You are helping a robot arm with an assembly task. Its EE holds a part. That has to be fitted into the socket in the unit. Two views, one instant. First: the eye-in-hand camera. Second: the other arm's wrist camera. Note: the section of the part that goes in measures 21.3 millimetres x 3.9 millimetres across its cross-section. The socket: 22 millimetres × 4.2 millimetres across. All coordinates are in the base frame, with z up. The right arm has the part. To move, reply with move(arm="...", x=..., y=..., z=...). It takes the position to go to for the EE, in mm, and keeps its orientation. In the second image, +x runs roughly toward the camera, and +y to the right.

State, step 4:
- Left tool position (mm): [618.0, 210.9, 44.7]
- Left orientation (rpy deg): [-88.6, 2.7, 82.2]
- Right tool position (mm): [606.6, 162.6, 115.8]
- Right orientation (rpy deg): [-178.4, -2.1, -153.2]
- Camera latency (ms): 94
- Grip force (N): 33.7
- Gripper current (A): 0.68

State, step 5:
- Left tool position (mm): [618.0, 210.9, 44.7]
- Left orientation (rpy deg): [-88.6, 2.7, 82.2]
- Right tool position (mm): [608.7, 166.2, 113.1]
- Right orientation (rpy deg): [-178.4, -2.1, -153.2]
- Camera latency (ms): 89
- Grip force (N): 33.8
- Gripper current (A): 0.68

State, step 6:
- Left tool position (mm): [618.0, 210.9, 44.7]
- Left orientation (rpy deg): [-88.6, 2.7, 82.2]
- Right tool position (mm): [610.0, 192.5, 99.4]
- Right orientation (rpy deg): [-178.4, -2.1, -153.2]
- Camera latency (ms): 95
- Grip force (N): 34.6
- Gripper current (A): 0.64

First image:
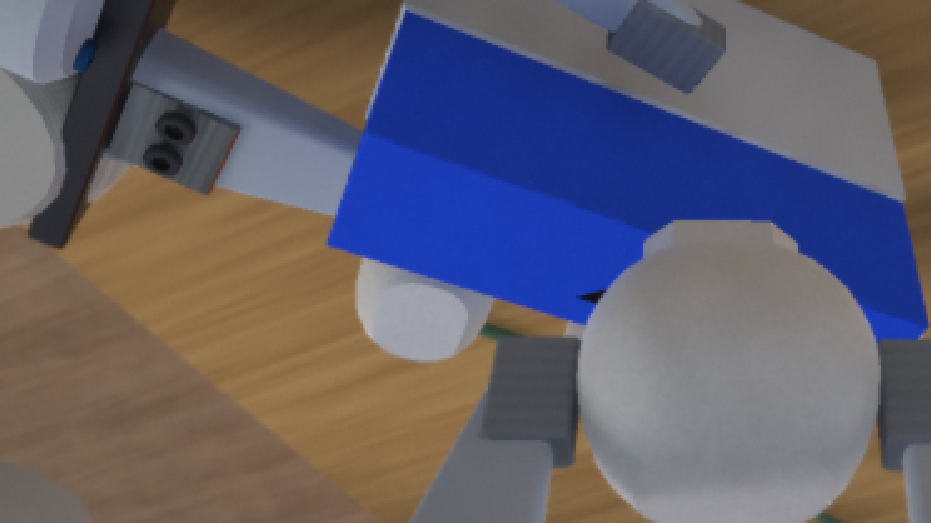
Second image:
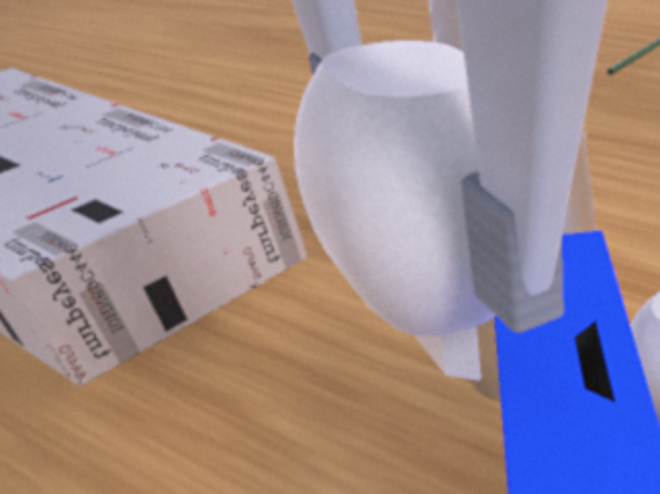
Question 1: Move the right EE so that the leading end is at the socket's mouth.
move(arm="right", x=610.6, y=215.9, z=94.6)

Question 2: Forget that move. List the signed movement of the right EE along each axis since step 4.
[3.4, 29.9, -16.4]

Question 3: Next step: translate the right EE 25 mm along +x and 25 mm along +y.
move(arm="right", x=635.0, y=217.5, z=99.4)
